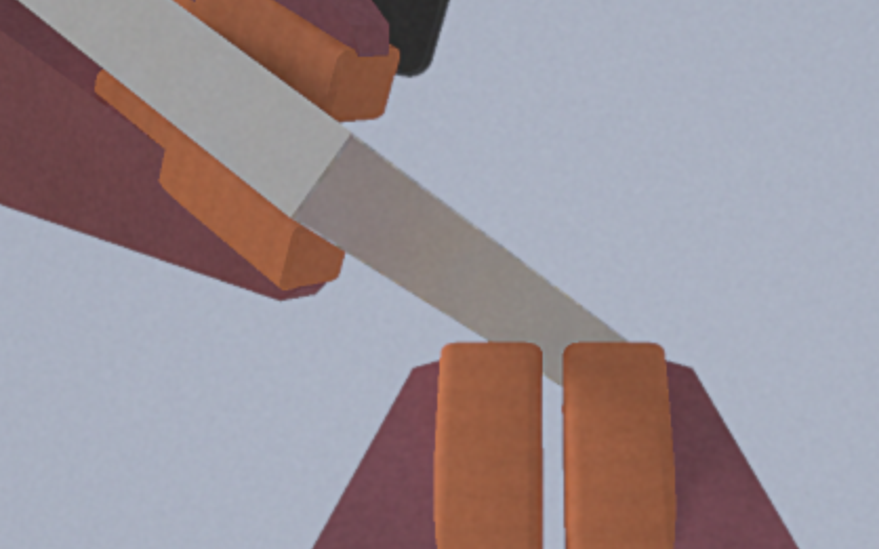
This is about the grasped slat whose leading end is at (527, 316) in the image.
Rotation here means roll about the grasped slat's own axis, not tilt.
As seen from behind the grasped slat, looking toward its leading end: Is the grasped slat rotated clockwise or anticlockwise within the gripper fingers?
anticlockwise
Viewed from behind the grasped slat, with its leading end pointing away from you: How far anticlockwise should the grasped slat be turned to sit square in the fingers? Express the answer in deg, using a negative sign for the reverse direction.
-30
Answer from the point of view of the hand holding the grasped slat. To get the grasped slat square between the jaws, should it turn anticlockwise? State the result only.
no
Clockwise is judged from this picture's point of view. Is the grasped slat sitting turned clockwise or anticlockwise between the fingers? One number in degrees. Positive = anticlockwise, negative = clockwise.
-30
